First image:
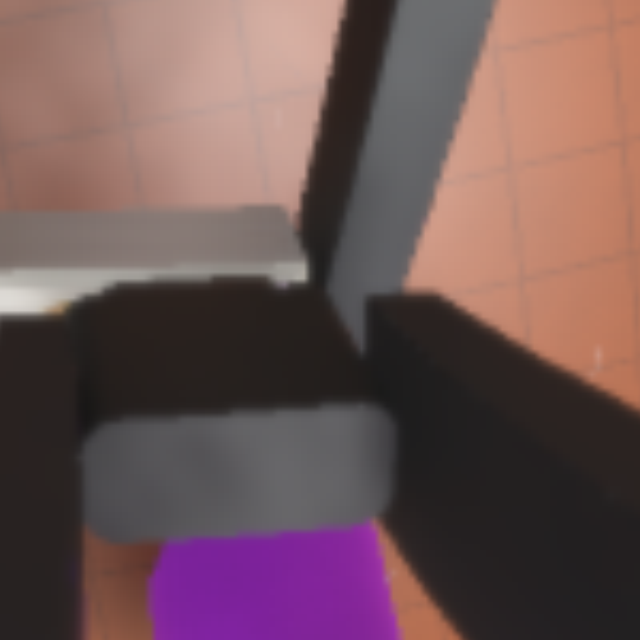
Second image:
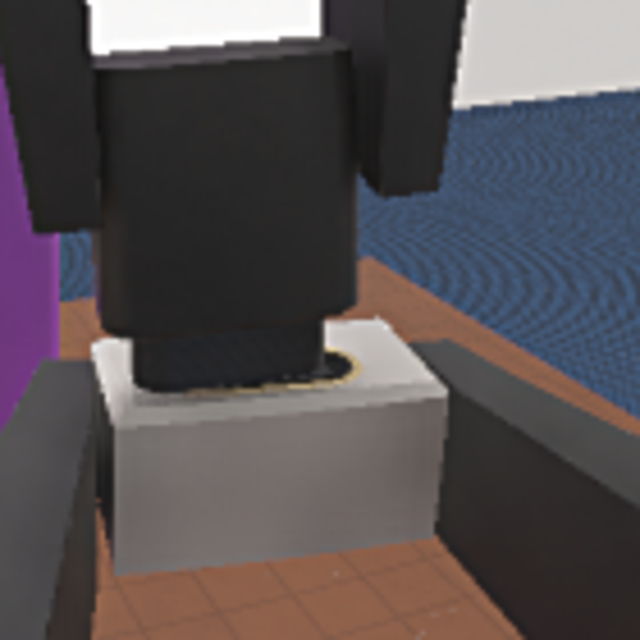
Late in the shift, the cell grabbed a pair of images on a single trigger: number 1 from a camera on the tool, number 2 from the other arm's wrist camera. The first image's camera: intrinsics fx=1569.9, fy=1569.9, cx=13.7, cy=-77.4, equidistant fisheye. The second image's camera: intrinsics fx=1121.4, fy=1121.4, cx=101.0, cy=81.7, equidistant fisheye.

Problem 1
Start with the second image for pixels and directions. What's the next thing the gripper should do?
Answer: Swing the held connector's back end 3.2° to the right, pivoting on its tip. Shift the held connector 3.3 mm to the right and 5.3 mm further from the camera. Then push it straight in.
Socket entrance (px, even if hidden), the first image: [140, 347]
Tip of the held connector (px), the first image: [188, 314]
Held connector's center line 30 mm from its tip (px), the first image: [236, 462]
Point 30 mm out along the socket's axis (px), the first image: [155, 495]
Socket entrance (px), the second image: [260, 370]
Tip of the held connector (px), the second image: [228, 370]
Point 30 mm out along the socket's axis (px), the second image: [269, 88]
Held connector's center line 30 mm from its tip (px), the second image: [217, 75]
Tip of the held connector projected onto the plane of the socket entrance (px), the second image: [227, 391]
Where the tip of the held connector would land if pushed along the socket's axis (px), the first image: [186, 305]
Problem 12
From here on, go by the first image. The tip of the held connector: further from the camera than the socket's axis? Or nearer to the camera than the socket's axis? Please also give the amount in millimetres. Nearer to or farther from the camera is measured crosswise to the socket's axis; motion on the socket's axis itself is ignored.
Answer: Nearer, 3.7 mm
